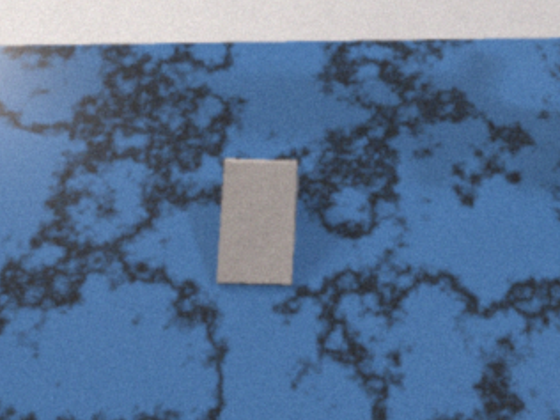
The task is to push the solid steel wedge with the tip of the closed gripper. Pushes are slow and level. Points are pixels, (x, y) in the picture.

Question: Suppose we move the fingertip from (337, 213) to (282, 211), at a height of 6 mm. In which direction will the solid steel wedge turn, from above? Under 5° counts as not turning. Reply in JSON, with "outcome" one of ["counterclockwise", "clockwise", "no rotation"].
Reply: {"outcome": "no rotation"}
